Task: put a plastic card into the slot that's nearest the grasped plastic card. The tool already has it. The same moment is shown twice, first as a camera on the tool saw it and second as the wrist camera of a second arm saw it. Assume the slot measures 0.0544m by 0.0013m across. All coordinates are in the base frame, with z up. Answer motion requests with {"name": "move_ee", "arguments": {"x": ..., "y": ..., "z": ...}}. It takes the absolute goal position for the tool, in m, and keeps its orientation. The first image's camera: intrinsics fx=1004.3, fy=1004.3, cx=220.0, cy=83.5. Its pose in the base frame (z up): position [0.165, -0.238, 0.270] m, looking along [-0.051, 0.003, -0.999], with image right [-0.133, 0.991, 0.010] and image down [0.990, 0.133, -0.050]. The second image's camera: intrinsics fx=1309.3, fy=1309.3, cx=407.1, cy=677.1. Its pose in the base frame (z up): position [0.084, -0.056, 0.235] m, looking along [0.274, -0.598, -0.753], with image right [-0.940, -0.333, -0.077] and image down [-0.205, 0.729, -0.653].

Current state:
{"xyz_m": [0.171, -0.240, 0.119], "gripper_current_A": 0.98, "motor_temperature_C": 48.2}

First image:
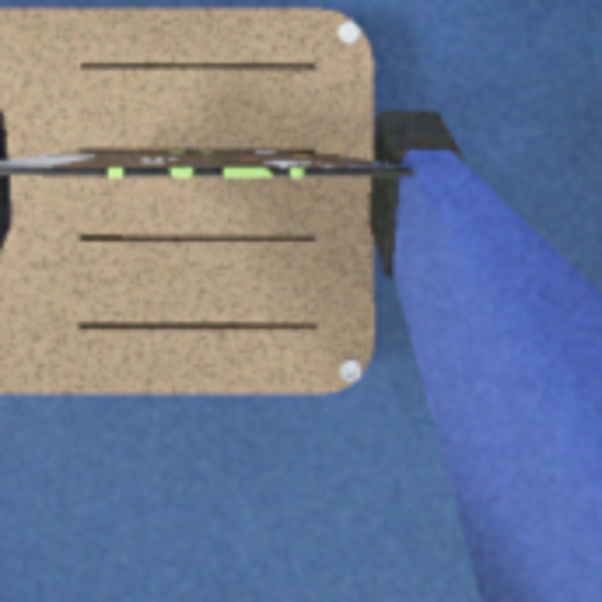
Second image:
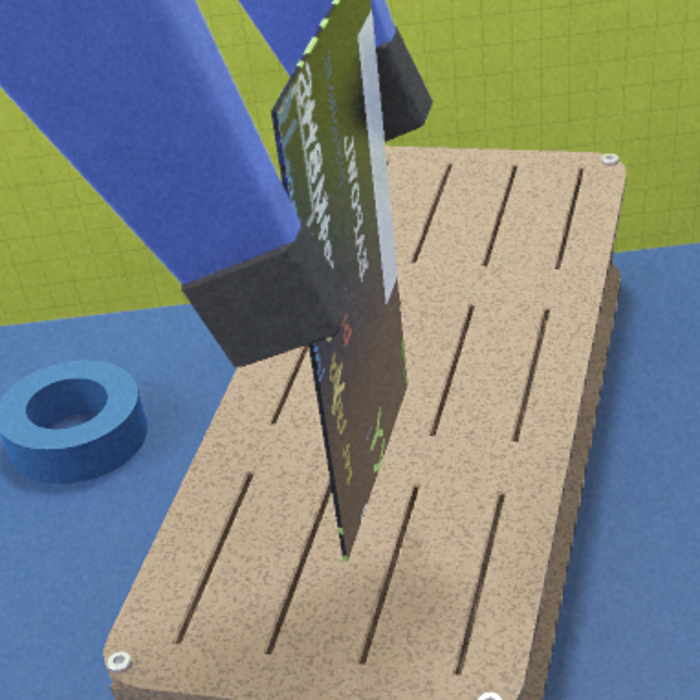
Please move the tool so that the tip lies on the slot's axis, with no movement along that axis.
{"name": "move_ee", "arguments": {"x": 0.171, "y": -0.240, "z": 0.119}}

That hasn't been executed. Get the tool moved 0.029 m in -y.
{"name": "move_ee", "arguments": {"x": 0.171, "y": -0.269, "z": 0.119}}

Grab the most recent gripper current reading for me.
0.98 A
